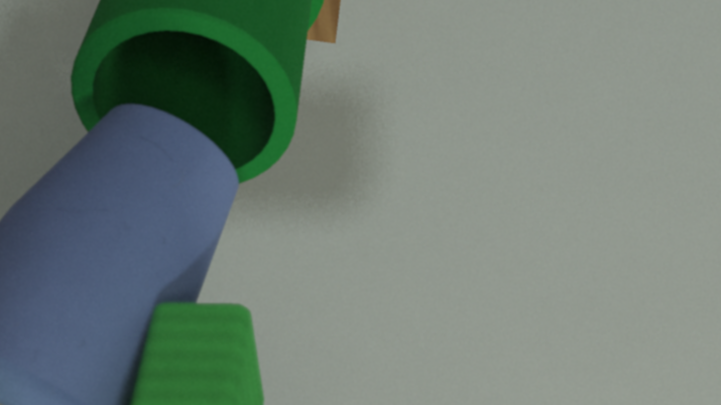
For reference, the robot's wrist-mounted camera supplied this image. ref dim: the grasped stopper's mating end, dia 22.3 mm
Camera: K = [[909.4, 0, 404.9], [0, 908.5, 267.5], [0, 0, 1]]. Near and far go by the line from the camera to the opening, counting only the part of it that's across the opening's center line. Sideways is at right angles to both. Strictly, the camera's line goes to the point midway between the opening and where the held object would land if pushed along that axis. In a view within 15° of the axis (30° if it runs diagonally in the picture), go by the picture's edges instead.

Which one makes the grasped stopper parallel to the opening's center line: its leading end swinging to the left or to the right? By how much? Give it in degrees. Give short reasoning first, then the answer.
Leading end at (173, 155)
30 mm back along its center line: (32, 372)
If it were straight, that would be at (120, 356)
The difference has a component of 84.5 px to the left
At about 10.51 px/mm, that's 84.5 / 10.51 = 8.0 mm
Its back end leans asin(8.0 / 30) = 15° that way, so its leading end points to the right
=> 15° left
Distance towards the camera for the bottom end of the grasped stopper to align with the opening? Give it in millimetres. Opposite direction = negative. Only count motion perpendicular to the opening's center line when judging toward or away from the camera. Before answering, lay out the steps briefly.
Leading end at (173, 155), opening at (185, 108)
Gap along the axis ≈ 9.0 mm
Pushed straight in, it lands at (185, 108)
Its miss has a component of 0.0 px further from the camera
Scale that way ≈ 6.21 px/mm
Offset = 0.0 / 6.21 = 0.0 mm
=> 0.0
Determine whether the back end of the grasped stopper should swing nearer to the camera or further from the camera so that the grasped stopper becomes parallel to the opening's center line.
nearer
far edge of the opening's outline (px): (168, 171)
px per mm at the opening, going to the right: 8.3
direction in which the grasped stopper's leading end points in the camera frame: [0.37, -0.81, 0.46]
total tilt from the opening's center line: 25°
